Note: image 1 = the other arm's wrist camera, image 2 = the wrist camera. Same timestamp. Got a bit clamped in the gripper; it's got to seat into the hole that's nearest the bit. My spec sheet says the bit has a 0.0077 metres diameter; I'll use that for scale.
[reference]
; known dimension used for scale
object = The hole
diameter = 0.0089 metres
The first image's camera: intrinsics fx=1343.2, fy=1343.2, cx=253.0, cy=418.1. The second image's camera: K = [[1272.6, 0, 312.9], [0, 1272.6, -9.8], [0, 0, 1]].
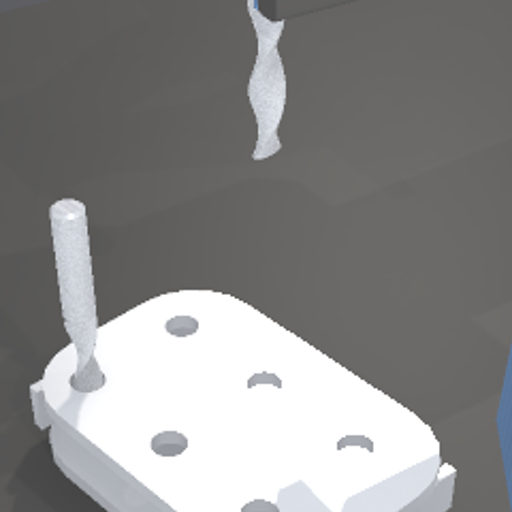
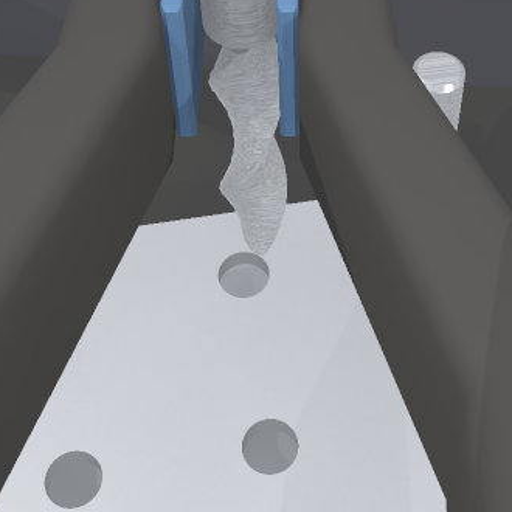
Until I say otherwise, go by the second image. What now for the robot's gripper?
It's lined up and straight, so guide it straight in.
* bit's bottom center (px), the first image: x=266, y=151
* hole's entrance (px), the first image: x=264, y=383
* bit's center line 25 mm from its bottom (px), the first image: x=267, y=42
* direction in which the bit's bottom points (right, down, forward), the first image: [0.00, 0.73, 0.69]
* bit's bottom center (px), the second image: x=255, y=227
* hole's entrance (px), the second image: x=270, y=446
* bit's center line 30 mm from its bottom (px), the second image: x=245, y=69
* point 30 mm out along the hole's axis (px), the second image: x=265, y=359
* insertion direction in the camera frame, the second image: [0.00, 0.67, 0.74]
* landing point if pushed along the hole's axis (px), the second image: x=268, y=448
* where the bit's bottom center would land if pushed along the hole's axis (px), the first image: x=266, y=383
